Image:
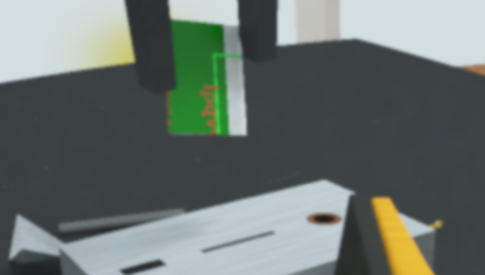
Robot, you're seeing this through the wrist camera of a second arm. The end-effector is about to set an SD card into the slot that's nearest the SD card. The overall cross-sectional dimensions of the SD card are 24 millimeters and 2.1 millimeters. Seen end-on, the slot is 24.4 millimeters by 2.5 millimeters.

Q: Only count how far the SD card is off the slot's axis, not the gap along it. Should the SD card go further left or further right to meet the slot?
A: right
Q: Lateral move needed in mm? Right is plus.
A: 7.1 mm
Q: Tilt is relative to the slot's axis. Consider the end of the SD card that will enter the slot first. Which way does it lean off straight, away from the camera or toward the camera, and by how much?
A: Toward the camera, 22°
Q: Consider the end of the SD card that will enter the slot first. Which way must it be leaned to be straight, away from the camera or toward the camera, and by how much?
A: Away from the camera, 22°
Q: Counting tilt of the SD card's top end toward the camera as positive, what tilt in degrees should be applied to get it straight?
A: 22°
